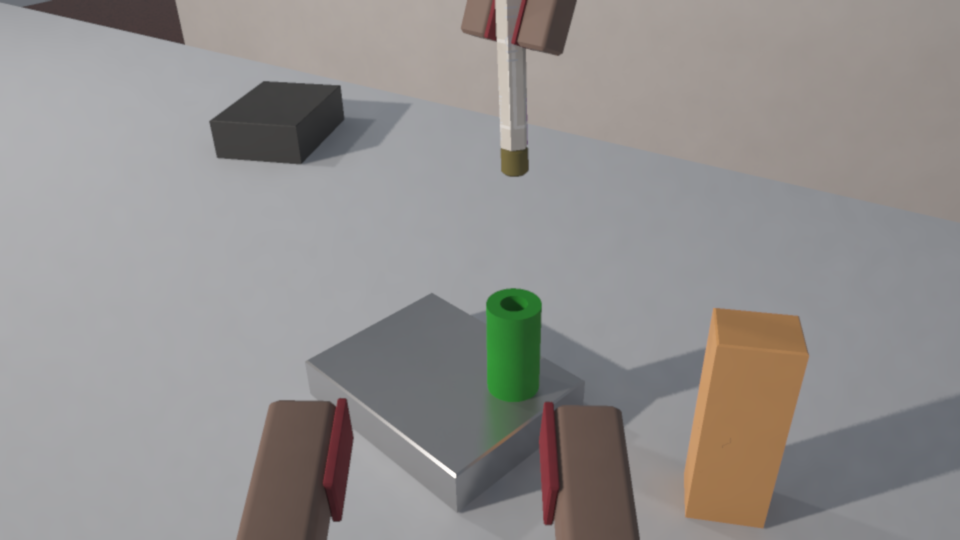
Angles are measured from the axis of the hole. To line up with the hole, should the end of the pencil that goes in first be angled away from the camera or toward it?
away
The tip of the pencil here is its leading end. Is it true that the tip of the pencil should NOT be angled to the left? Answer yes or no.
no
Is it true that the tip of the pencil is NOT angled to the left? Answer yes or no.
yes
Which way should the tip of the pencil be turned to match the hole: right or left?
Left
